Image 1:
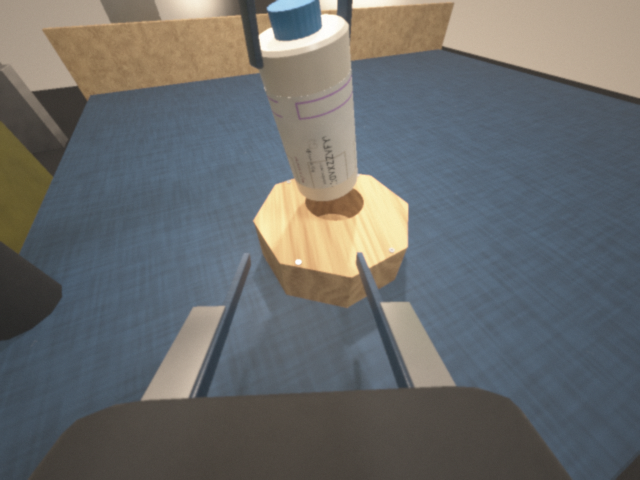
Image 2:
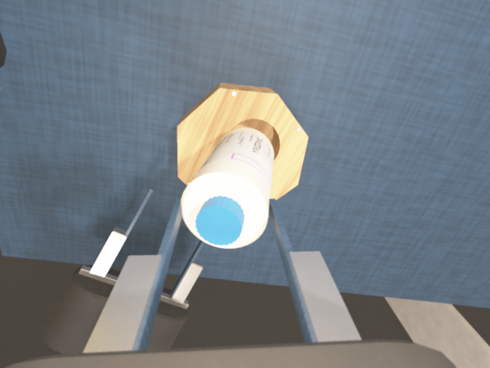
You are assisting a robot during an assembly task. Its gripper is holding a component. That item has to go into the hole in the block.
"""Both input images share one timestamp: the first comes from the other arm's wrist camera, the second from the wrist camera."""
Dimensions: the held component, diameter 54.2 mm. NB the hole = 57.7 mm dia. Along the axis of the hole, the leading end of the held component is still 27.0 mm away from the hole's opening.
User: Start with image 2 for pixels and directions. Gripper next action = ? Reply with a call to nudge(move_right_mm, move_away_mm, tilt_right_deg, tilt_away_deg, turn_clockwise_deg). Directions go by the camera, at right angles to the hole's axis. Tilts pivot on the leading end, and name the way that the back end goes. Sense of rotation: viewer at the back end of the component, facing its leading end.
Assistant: nudge(9.1, 2.7, 11, 3, 0)
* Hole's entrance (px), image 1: [334, 200]
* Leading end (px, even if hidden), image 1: [326, 180]
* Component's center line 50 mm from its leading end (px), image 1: [316, 127]
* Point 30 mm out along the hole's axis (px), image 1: [335, 173]
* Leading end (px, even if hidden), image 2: [245, 155]
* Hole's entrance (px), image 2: [252, 146]
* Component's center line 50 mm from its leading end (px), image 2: [237, 176]
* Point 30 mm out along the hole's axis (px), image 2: [255, 156]
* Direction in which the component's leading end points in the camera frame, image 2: [0.14, -0.45, 0.88]
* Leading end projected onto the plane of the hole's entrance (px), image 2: [244, 145]
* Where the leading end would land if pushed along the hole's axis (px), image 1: [326, 204]

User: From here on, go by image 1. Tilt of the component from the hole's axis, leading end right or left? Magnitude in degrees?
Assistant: Right, 9°

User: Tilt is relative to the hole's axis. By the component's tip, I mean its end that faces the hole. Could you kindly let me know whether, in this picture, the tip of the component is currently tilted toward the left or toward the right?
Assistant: The tip is tilted toward the right.
